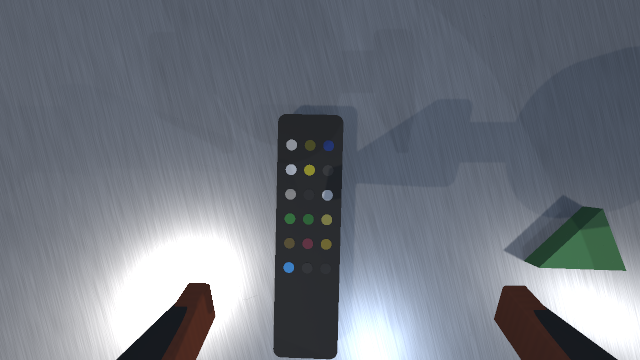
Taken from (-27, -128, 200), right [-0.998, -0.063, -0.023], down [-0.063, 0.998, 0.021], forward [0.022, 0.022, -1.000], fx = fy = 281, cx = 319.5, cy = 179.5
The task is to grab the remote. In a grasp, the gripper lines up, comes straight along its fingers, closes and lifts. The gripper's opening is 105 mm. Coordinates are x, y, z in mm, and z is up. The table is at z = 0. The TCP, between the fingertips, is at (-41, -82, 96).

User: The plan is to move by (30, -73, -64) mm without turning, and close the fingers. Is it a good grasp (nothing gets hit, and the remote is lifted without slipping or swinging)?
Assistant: No

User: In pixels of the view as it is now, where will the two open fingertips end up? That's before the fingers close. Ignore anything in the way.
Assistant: (213, 128) and (389, 127)

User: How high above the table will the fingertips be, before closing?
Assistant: 32 mm
